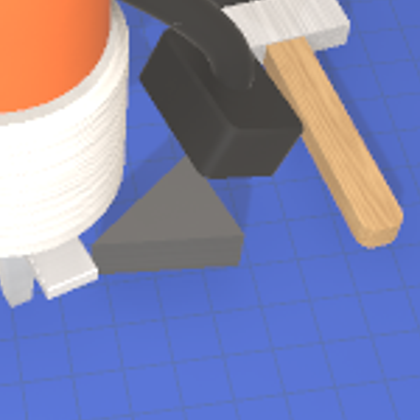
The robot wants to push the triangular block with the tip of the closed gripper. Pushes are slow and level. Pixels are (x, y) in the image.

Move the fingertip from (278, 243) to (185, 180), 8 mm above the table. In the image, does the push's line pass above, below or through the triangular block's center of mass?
Above it

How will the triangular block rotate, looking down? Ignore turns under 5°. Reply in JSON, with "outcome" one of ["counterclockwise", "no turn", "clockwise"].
{"outcome": "counterclockwise"}
